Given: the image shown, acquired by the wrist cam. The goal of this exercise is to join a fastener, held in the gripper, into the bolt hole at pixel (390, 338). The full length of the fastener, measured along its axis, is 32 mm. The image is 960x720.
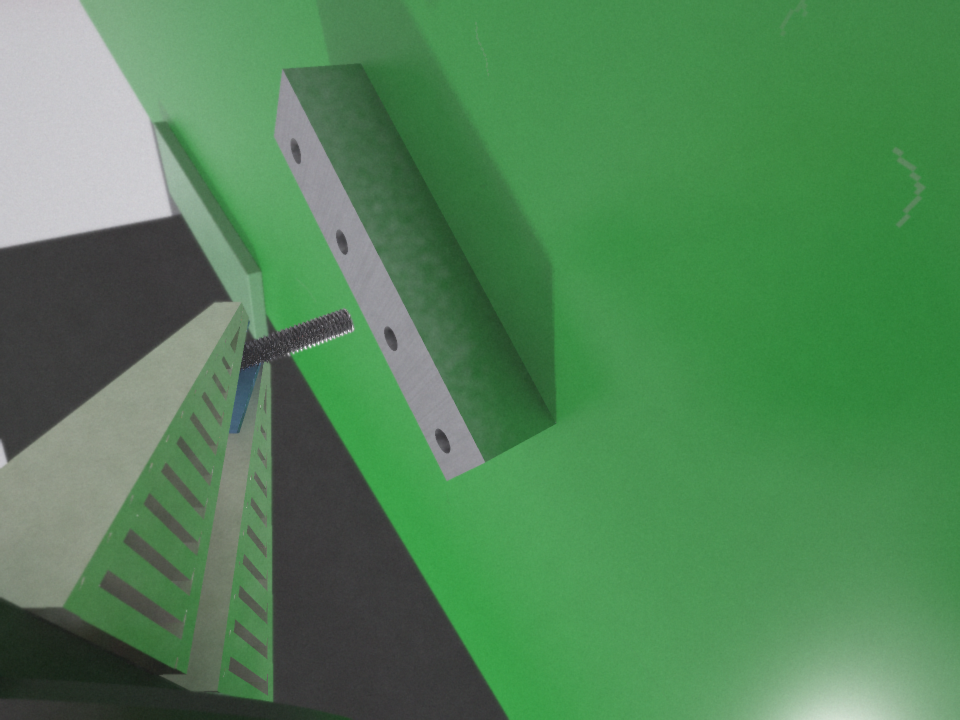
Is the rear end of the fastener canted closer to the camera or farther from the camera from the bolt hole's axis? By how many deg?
farther, 5.2°
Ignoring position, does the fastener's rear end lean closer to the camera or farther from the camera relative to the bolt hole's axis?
farther
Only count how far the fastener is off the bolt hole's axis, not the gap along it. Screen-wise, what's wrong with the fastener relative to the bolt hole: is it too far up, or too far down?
It's too far up on the screen.
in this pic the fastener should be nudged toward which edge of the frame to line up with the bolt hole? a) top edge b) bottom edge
b
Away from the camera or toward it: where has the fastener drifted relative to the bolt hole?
Toward it
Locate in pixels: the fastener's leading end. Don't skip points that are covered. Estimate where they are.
[349, 319]
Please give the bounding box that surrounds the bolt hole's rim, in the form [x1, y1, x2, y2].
[384, 326, 397, 351]
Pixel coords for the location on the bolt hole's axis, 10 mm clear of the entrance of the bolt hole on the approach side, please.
[354, 351]
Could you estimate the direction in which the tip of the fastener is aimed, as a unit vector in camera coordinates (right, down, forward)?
[0.83, -0.36, 0.43]
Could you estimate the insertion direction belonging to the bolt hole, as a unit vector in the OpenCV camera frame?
[0.79, -0.33, 0.51]
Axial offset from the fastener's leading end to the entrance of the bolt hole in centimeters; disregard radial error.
1.16 cm
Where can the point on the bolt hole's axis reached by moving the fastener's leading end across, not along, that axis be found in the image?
[349, 353]
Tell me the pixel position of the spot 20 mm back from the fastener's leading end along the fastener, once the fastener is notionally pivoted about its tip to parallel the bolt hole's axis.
[262, 348]
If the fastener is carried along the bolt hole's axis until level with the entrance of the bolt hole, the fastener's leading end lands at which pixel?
[393, 305]
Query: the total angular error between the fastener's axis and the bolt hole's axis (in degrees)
5.3°
